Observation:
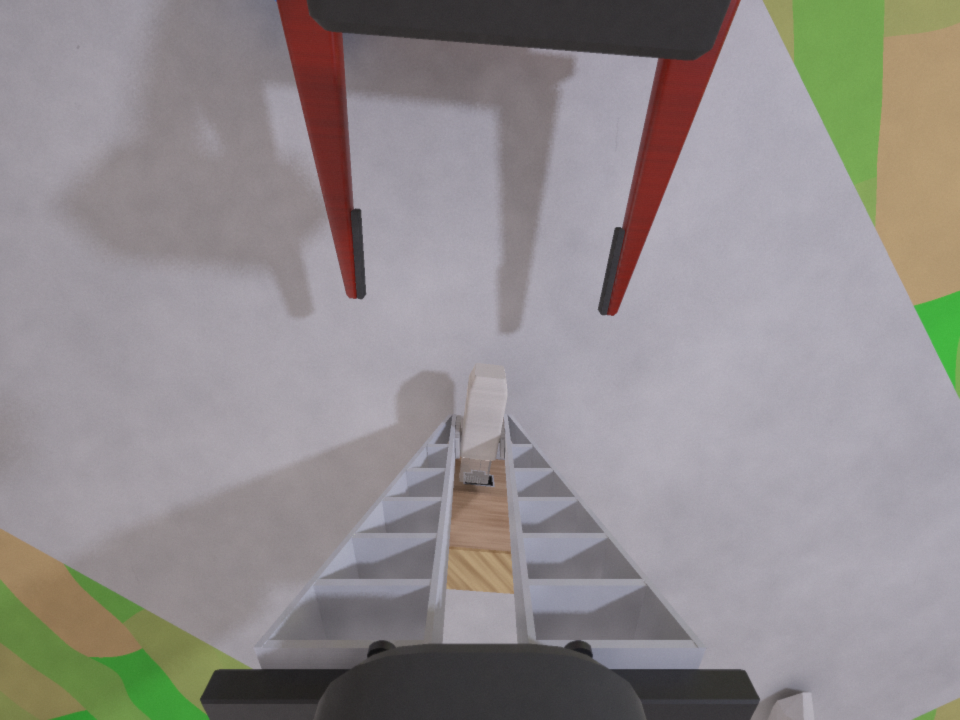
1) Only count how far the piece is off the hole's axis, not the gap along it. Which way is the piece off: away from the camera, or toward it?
toward
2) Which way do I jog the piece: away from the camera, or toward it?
away
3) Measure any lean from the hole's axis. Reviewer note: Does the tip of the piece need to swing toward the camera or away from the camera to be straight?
The tip needs to swing 6° toward the camera.
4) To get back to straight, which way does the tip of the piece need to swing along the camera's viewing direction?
Toward the camera
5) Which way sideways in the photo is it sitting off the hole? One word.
left
